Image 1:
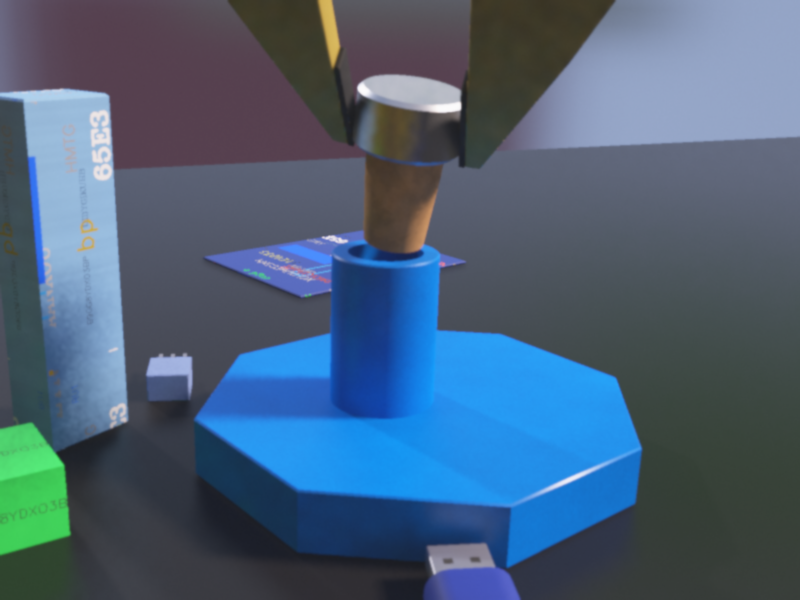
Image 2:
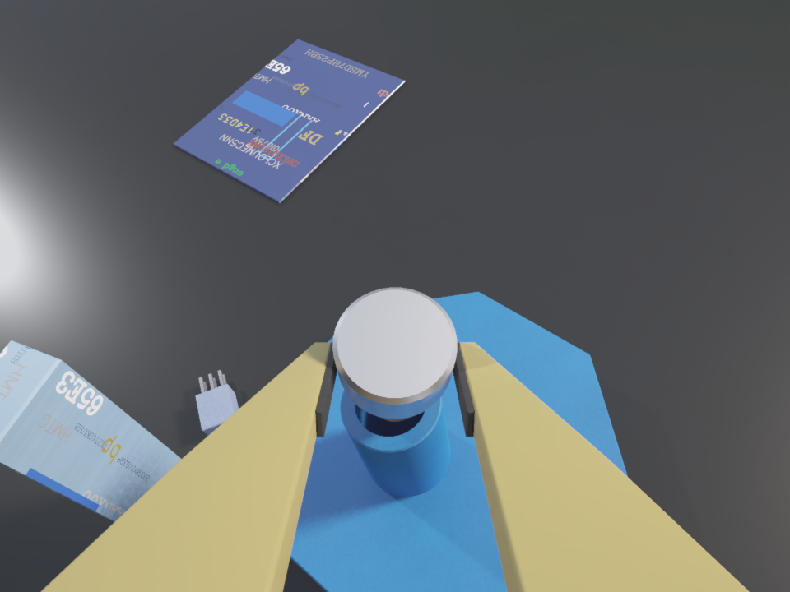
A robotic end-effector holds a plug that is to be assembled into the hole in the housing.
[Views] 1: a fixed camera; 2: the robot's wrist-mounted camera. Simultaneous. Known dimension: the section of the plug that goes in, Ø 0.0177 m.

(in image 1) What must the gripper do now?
Swing the plug's back end 6 deg left and 10 deg away from the camera, pivoting on its lower end. Move the plug 1.7 mm left and 0.9 mm towards the camera. Then slide it straight in.
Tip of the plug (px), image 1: [393, 239]
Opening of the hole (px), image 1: [385, 251]
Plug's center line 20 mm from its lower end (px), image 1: [404, 160]
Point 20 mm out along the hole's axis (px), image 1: [388, 168]
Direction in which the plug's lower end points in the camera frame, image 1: [-0.13, 0.88, 0.46]
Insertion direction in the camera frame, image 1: [-0.03, 0.95, 0.30]
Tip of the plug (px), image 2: [395, 392]
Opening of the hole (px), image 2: [390, 402]
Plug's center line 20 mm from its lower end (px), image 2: [395, 367]
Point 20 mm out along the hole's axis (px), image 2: [378, 365]
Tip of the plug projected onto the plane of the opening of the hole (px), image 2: [396, 397]
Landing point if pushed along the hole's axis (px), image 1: [393, 251]
